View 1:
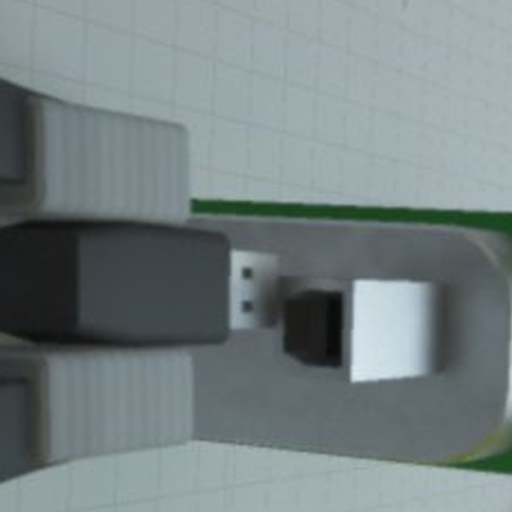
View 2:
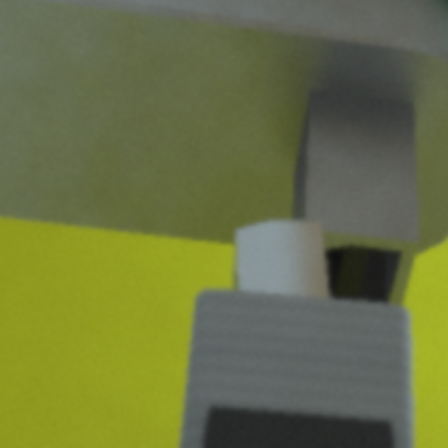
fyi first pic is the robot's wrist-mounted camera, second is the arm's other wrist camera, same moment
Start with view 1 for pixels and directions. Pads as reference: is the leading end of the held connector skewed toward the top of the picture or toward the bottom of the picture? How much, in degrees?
down, 1°

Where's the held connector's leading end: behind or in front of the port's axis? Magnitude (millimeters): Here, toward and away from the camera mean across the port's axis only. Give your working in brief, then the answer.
View 1: leading end at [248, 291], port at [313, 327]
View 2: leading end at [274, 252], port at [352, 278]
Let g be the gap along the axis, d the offset away from view 1's camera, and s the offset downward in view 1
s ≈ -4.0 mm
In view 1 it looks 6.6 mm out along the axis: 0.59 g + 0.81 d + 0.02 s = 6.6
In view 2 it looks -2.3 mm out along the axis: 0.71 g - 0.07 d + 0.7 s = -2.3
Solving: g = 1.4 mm, d = 7.2 mm
=> behind, 7.2 mm

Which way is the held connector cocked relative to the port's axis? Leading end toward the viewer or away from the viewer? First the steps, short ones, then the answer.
If it were straight, the held connector would be seen about 39° from end-on
It's seen about 34° from end-on
Its rear end leans 39 - 34 = 5° toward the viewer, so its leading end points away from the viewer
=> away

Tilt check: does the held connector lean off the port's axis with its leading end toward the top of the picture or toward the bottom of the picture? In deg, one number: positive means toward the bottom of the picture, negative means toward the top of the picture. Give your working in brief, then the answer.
Leading end at [248, 291]
30 mm back along its center line: [45, 280]
If it were straight, that would be at [20, 286]
The difference has a component of 5.8 px toward the top of the picture
At about 11.42 px/mm, that's 5.8 / 11.42 = 0.5 mm
Its rear end leans asin(0.5 / 30) = 1° that way, so its leading end points toward the bottom of the picture
=> +1

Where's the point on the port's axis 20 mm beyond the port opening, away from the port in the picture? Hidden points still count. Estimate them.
[182, 330]

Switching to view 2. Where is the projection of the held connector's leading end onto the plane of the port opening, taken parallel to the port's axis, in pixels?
[275, 240]

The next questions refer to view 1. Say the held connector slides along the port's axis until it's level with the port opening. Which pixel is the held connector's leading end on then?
[257, 291]
